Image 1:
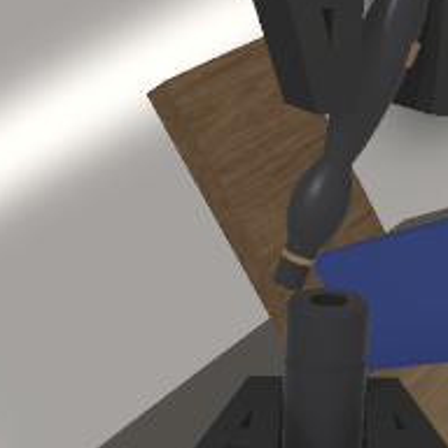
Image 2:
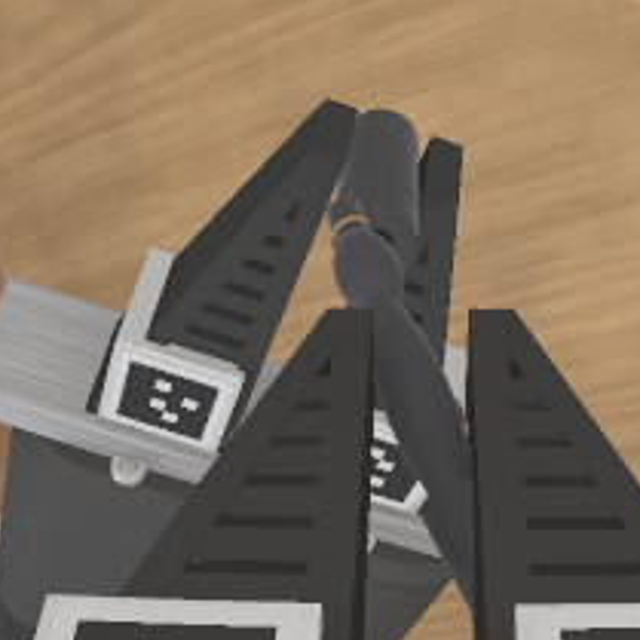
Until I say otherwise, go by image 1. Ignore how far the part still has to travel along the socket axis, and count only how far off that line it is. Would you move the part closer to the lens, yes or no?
Yes
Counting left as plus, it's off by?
4 mm
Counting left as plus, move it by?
-4 mm
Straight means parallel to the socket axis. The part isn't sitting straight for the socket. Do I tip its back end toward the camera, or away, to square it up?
Away
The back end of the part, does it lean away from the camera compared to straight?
No
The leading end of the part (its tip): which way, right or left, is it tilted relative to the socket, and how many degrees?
Left, 19°
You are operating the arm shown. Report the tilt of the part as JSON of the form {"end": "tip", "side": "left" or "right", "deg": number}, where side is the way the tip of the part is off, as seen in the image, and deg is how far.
{"end": "tip", "side": "left", "deg": 19}
